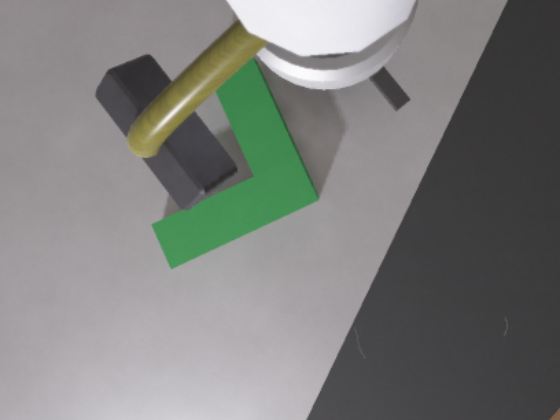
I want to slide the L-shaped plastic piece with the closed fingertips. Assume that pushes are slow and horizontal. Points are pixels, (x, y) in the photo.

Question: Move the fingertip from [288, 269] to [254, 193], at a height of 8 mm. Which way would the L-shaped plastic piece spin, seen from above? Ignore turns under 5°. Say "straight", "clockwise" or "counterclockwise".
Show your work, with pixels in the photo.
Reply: In the photo, it goes mostly up.
The center of mass is at [245, 172].
The push's line passes through the center of mass.
Pushing up, through the center of mass, slides it with almost no turn.
Answer: straight
